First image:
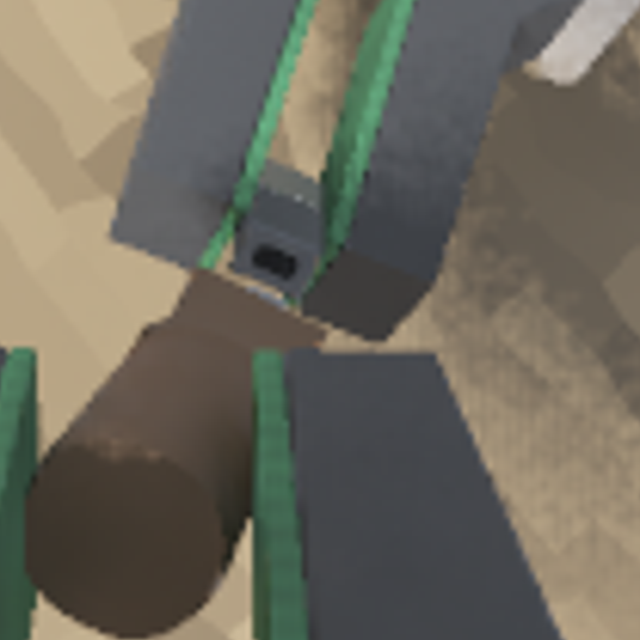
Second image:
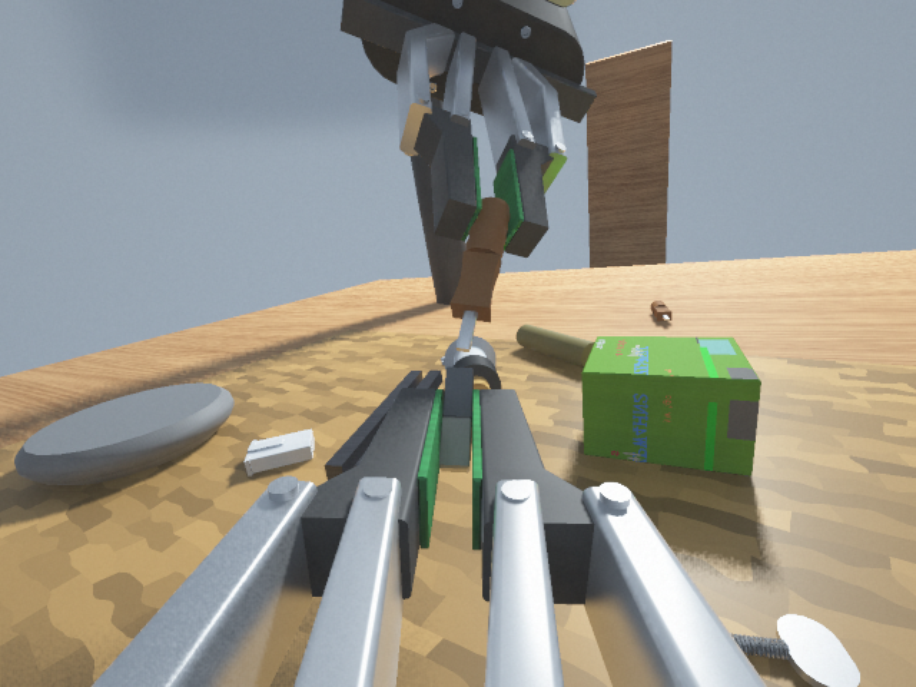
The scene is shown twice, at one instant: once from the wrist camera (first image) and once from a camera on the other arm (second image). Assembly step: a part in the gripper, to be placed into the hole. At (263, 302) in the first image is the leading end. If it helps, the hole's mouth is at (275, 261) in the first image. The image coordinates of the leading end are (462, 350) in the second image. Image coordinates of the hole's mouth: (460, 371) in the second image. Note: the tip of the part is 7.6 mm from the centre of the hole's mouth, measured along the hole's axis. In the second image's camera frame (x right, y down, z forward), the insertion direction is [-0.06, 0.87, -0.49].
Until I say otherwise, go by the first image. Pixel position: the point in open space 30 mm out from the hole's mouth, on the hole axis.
(266, 377)
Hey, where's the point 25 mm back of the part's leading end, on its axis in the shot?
(214, 383)
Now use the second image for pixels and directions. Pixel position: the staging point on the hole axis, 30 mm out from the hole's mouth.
(465, 284)
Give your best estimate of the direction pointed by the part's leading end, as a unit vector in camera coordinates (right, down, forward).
[-0.19, 0.87, -0.46]
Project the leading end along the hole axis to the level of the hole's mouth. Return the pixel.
(461, 373)
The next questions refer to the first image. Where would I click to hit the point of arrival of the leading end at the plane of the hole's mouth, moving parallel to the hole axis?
(265, 276)
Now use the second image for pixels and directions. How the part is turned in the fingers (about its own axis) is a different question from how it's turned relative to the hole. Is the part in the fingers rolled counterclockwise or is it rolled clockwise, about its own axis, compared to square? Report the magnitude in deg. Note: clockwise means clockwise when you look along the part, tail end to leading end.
Unclear from this view: somewhere between 39° clockwise and 5° clockwise. I'd look again from closer, or from another side.
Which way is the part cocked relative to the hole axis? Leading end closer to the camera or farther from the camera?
farther
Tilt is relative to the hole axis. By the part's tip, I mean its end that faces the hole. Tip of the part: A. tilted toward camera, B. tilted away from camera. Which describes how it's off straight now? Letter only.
B
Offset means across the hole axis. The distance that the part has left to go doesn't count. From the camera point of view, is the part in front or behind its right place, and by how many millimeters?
Behind, 1.7 mm
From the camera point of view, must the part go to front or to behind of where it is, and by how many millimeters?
To front, 1.7 mm
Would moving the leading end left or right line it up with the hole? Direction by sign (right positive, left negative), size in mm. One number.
-0.3
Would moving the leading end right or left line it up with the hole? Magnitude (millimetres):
0.3 mm left
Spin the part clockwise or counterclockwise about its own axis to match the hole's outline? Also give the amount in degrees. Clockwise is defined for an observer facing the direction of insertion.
Unclear from this view: probably between 5° clockwise and 29° counterclockwise. I'd look again from closer, or from another side.
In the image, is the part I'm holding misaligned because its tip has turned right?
No
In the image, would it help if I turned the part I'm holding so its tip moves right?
Yes
